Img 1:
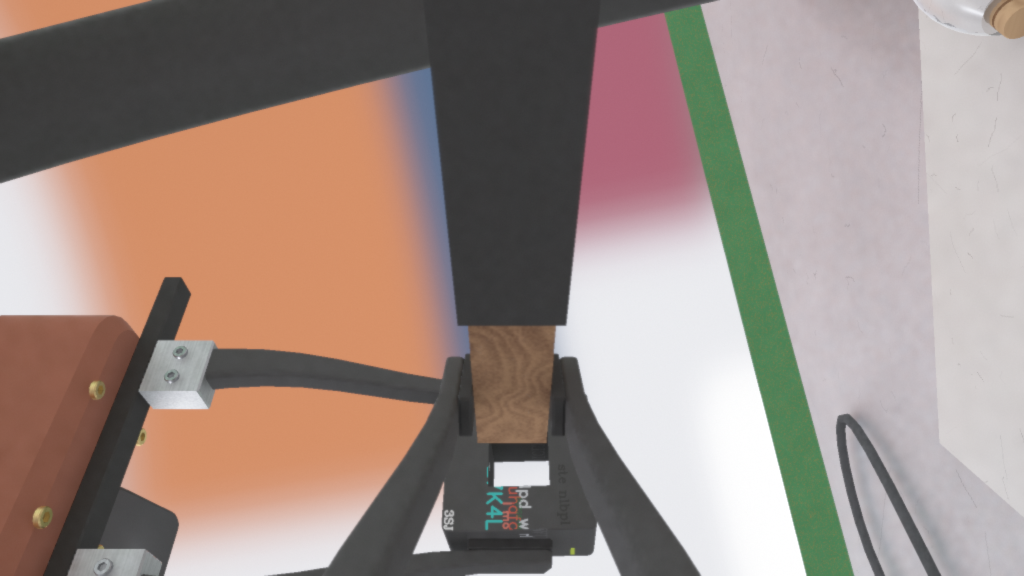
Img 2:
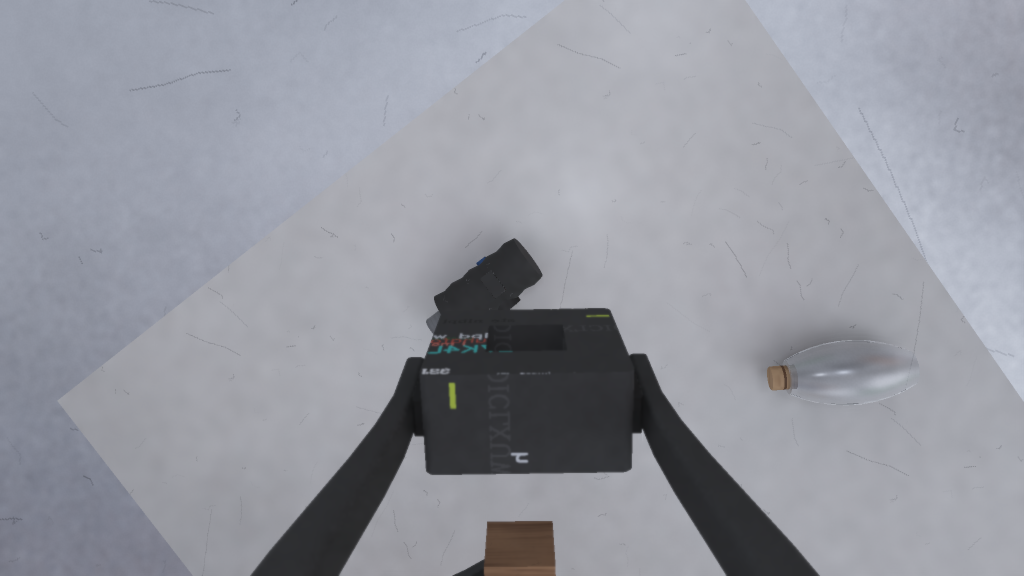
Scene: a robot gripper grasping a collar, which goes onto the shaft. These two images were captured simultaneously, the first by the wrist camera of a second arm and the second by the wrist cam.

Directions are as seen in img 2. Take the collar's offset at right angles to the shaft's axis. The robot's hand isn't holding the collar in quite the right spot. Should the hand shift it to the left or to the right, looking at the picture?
It should shift it to the left.
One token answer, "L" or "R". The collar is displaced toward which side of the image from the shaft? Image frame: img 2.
R
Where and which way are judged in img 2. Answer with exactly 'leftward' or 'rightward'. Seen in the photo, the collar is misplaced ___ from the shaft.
rightward
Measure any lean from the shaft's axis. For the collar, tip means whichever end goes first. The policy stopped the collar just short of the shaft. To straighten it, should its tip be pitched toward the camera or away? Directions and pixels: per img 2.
Its tip should be pitched away from the camera.
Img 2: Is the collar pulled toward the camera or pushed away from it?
pushed
